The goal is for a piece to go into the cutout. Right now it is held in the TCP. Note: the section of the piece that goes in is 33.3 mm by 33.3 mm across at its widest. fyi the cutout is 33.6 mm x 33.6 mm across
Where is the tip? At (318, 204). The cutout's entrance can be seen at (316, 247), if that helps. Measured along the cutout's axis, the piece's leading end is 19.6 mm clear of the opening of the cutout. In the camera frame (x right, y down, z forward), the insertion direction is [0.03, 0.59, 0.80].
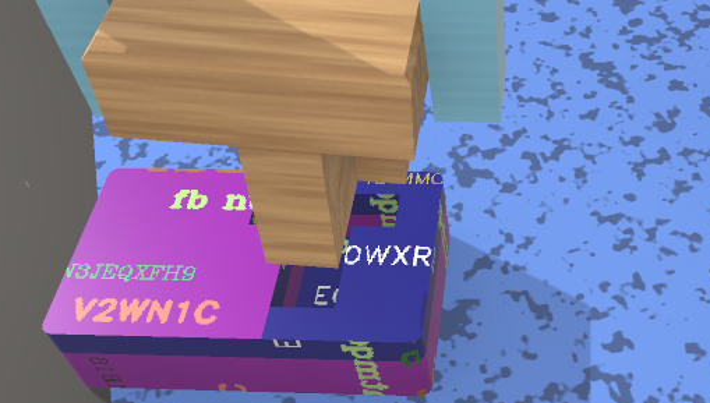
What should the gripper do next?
Swing the piece's upper end 4.3° left, pivoting on its tip. Shift the piece 3.1 mm left and 7.3 mm away from the camera. Then slide it straight in.
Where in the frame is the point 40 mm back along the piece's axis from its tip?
(290, 36)
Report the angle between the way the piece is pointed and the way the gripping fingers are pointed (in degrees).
4.6°
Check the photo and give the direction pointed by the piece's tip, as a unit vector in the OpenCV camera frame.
[-0.05, 0.59, 0.80]
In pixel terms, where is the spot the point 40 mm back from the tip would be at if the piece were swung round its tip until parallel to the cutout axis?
(271, 35)
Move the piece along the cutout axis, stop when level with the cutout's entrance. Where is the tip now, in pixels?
(336, 267)
